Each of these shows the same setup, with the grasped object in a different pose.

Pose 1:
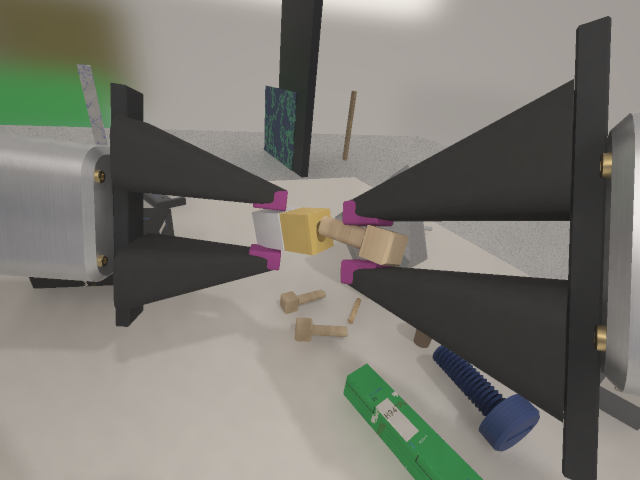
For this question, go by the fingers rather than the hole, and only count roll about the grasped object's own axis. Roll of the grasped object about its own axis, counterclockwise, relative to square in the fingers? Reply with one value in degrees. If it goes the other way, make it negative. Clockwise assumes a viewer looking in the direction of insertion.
-5
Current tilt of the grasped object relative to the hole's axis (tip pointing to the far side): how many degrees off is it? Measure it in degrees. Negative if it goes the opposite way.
4
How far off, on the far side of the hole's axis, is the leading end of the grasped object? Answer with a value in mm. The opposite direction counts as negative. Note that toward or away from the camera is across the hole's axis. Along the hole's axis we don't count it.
-1.4
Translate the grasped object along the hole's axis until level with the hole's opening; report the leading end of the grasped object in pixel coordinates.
[319, 225]

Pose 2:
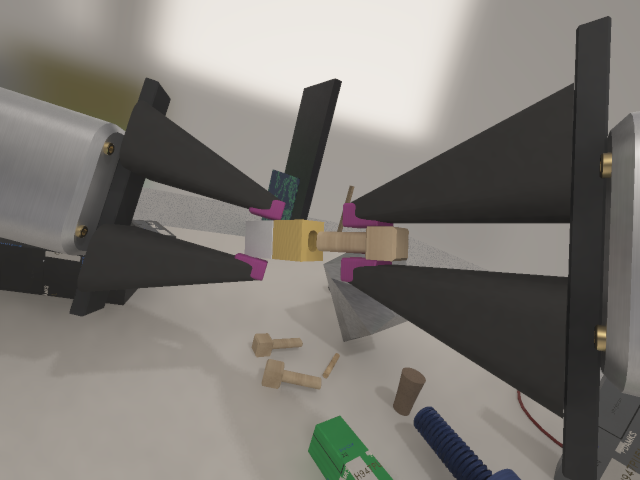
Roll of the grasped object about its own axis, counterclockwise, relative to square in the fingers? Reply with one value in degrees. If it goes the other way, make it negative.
0
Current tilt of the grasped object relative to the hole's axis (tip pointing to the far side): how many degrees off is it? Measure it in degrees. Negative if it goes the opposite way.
0
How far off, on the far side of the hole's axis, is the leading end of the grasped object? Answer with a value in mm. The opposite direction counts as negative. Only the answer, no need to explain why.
0.0
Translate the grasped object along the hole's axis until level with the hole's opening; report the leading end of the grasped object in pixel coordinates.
[313, 241]

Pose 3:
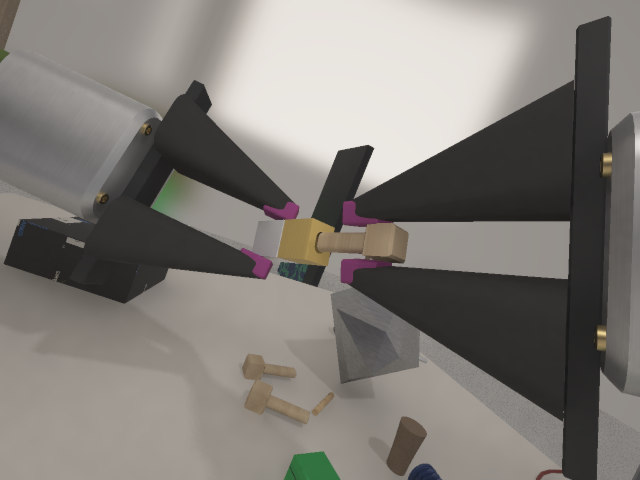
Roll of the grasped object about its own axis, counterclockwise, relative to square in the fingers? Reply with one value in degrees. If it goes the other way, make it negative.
-13
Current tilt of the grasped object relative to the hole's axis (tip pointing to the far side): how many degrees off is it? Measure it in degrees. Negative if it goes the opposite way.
0
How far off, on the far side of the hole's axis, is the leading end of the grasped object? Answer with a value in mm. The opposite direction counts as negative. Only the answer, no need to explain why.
0.3
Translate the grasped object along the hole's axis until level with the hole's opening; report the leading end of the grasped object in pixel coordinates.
[321, 242]

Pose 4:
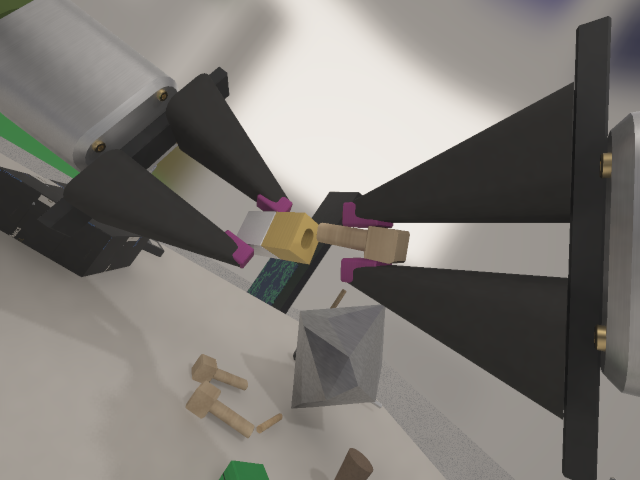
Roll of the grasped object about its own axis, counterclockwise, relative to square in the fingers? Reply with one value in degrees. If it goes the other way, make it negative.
0
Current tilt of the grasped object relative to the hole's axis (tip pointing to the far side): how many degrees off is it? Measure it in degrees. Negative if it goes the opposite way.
0
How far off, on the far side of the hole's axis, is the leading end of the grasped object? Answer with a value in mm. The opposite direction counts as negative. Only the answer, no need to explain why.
2.6
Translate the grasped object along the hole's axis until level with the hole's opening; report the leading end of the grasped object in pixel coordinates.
[312, 231]

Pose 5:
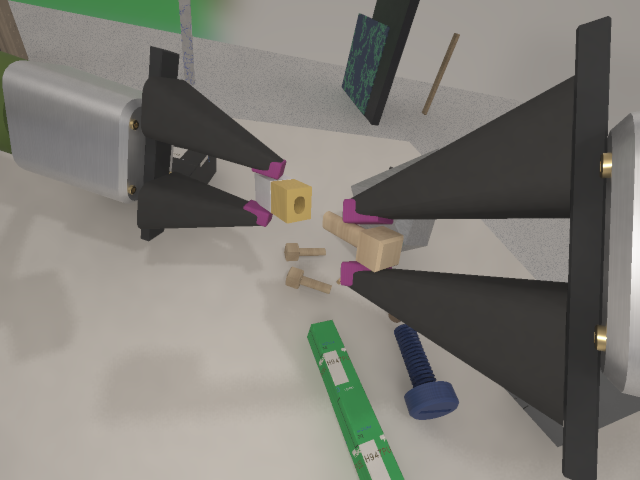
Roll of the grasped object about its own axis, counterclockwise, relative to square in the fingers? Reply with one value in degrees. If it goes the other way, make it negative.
13
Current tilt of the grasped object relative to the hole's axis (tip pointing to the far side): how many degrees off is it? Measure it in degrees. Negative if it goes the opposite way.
0
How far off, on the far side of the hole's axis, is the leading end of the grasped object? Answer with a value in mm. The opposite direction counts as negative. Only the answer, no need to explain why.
-4.3
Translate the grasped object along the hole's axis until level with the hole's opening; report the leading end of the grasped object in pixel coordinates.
[293, 201]

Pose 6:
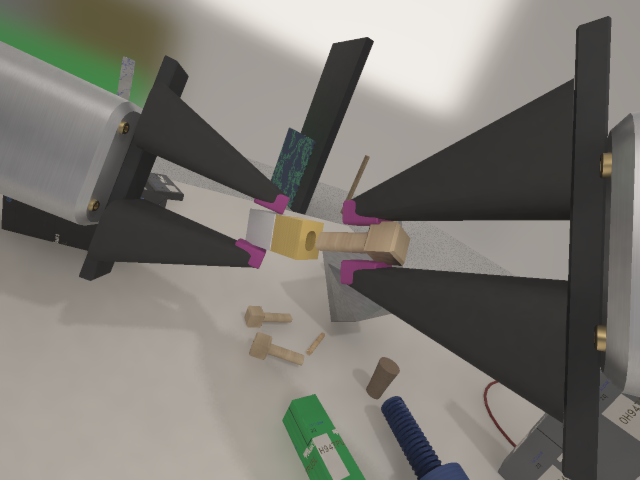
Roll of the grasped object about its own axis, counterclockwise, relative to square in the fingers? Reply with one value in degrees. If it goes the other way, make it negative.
-26
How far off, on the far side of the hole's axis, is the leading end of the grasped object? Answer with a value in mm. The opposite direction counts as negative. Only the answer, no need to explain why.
-4.0
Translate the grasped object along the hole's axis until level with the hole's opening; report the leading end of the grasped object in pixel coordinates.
[305, 237]

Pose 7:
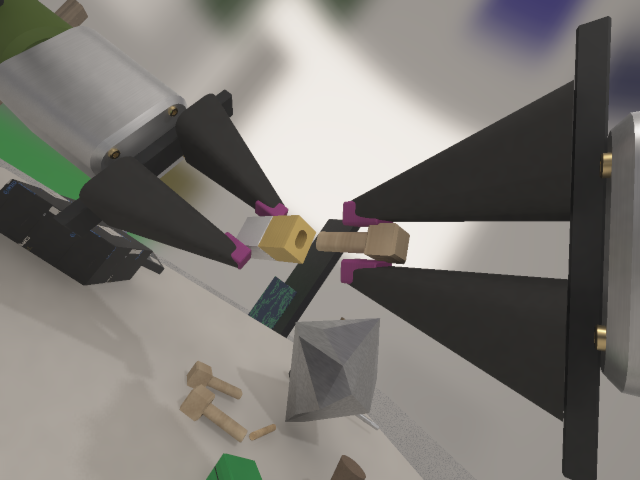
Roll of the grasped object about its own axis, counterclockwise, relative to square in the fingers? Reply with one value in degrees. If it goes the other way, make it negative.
-16
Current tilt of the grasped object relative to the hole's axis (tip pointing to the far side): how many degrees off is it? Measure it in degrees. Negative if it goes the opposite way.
0
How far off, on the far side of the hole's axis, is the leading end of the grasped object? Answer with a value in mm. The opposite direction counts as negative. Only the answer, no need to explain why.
-2.9
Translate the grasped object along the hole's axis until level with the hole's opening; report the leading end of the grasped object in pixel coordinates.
[296, 240]

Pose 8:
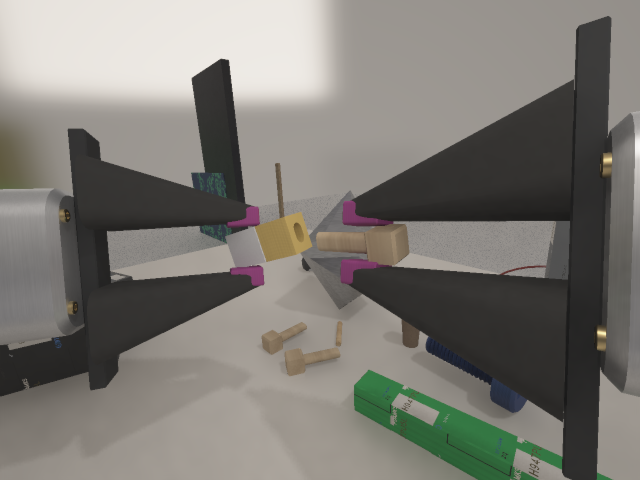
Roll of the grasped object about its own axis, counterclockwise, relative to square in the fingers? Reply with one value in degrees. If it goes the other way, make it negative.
18
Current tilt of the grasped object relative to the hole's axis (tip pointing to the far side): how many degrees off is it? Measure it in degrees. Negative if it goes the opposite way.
11
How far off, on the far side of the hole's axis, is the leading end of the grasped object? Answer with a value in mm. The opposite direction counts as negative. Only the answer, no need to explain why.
-4.9
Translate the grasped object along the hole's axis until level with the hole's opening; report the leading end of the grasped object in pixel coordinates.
[296, 247]
